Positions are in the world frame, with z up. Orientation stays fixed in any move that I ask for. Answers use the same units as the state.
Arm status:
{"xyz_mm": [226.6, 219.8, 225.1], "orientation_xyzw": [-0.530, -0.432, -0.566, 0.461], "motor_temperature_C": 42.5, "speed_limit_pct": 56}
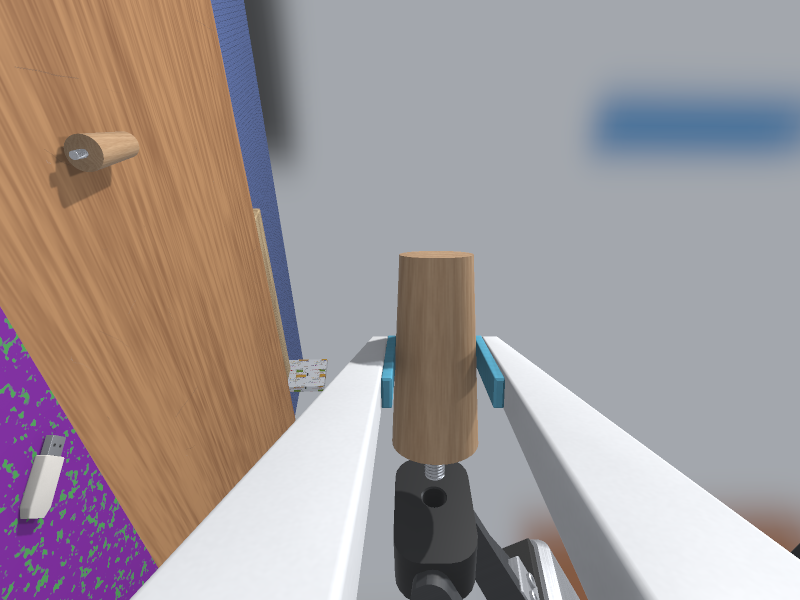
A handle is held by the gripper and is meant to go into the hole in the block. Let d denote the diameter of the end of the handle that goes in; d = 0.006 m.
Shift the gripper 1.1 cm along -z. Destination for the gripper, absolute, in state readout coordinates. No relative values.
[226.6, 219.8, 214.1]
